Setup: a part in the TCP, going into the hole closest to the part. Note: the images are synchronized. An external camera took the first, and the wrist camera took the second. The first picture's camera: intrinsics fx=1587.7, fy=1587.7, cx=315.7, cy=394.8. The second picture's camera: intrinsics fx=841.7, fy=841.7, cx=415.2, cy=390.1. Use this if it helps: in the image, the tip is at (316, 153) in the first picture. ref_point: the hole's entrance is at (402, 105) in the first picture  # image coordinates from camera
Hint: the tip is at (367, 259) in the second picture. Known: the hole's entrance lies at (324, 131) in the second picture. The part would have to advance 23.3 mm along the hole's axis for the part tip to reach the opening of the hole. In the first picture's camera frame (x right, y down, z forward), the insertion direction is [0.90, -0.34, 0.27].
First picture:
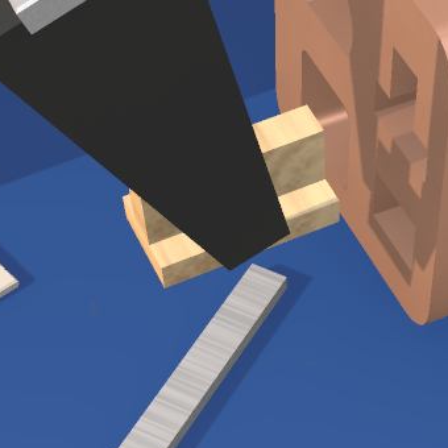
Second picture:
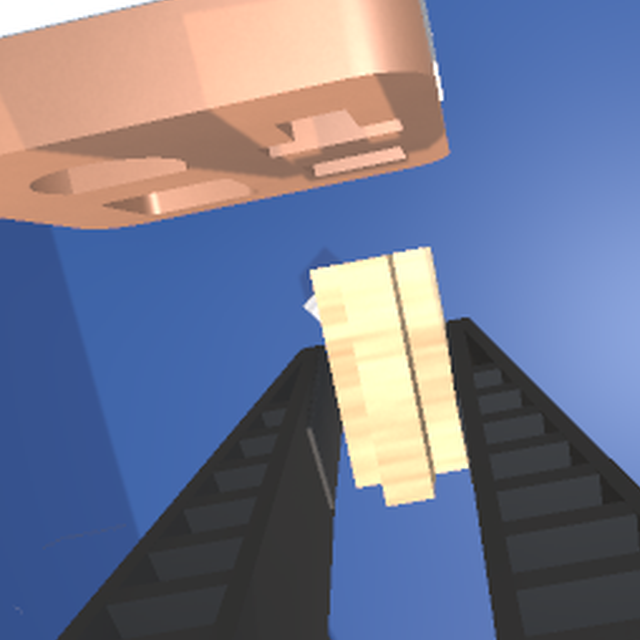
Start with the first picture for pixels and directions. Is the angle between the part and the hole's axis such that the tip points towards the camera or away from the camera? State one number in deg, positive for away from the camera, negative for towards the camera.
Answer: -2
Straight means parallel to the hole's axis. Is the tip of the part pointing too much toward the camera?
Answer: Yes
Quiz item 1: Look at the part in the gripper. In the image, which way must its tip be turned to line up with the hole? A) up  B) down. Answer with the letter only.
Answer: B
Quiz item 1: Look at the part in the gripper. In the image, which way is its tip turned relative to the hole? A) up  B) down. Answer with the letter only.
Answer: A
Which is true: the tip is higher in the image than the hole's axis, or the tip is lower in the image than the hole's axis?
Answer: lower
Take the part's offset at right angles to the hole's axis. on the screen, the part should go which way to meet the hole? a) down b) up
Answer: b
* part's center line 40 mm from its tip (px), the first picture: (154, 213)
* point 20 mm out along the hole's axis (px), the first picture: (324, 131)
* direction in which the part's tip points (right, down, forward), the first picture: [0.90, -0.37, 0.22]
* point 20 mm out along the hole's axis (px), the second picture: (346, 243)
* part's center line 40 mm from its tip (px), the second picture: (409, 465)
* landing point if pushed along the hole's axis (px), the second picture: (342, 131)
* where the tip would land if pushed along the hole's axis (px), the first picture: (407, 123)
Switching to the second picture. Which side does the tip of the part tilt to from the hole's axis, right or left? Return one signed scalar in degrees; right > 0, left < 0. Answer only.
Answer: 0
